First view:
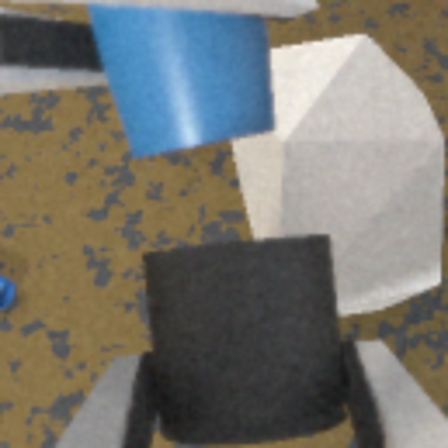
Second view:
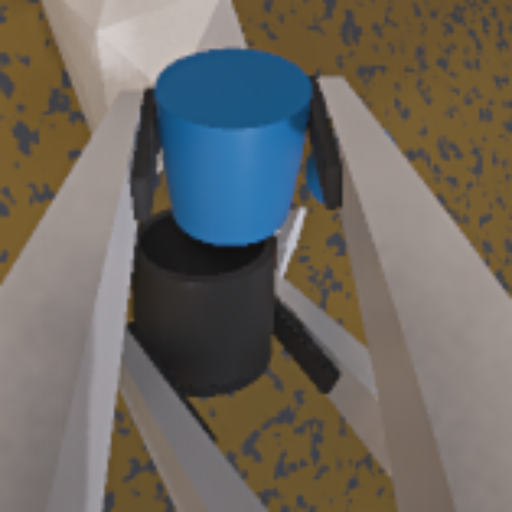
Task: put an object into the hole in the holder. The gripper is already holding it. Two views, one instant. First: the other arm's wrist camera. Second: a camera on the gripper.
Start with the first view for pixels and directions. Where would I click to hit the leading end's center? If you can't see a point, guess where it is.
(205, 144)
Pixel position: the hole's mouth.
(236, 244)
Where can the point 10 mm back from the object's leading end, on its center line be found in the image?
(189, 71)
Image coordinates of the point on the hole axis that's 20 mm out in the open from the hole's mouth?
(221, 109)
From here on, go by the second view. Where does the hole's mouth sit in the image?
(203, 240)
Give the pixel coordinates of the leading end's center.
(230, 206)
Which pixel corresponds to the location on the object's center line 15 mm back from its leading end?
(232, 129)
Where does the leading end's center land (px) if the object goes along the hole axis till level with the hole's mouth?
(229, 273)
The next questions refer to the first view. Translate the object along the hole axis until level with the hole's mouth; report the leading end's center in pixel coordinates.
(215, 244)
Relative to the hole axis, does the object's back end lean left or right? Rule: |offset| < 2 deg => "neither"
left
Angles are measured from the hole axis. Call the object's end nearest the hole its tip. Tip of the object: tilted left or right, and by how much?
Right by 5°
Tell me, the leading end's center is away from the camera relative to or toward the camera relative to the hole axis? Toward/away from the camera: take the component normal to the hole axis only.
toward
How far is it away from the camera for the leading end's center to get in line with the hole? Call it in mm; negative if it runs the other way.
11
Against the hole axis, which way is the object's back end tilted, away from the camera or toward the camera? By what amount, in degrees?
8 deg toward
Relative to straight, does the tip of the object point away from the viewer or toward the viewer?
away
